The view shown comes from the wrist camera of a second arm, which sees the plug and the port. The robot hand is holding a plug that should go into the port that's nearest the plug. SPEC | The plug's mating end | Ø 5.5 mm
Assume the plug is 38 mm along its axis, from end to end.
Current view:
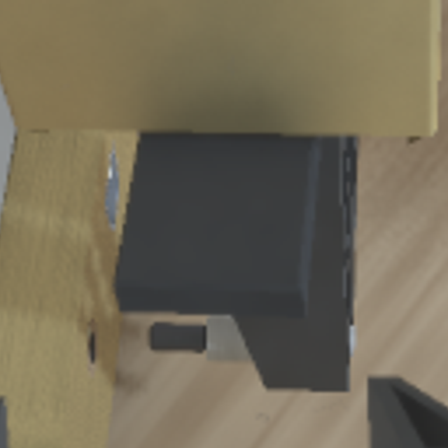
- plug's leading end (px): (149, 337)
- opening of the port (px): (92, 348)
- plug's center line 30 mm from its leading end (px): (309, 340)
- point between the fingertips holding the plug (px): (310, 356)
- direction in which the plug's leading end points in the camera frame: [-1.00, -0.02, 0.04]
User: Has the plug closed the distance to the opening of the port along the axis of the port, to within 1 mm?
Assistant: no
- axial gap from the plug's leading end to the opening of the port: 10.9 mm
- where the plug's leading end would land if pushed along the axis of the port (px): (92, 336)
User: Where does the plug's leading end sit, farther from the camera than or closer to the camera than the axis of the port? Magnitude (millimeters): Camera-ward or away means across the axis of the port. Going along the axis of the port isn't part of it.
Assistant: Unclear from this view: somewhere between 3.0 mm closer and 13.0 mm farther. I'd look again from closer, or from another side.
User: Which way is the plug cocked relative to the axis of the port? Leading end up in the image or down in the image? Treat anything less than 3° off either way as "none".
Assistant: none
